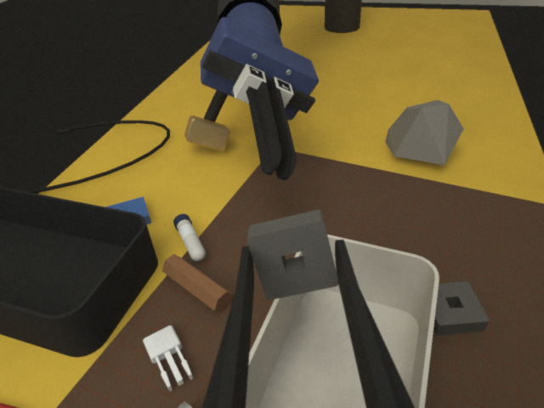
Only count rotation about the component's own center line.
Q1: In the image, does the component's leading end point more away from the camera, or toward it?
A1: away

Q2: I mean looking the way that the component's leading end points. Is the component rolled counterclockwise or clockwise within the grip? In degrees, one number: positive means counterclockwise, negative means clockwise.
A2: 10
